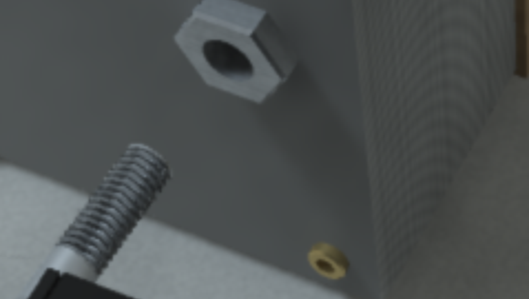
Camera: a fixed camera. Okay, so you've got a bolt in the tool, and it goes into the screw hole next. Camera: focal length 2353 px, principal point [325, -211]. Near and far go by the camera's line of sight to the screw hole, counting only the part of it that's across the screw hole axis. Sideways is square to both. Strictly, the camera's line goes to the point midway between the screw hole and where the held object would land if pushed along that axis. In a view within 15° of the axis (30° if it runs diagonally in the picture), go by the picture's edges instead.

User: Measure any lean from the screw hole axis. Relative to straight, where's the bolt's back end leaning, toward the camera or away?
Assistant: It's leaning away from the camera.
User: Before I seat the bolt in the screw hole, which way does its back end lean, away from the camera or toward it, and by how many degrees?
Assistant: Away from the camera, by 3 degrees.
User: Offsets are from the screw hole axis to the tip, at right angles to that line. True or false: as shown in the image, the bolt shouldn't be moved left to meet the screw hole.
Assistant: True
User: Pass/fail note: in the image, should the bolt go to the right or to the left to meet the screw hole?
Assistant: To the right
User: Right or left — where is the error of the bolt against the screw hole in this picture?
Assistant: Left
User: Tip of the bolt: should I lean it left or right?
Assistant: Left.
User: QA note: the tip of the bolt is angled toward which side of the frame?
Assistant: Right
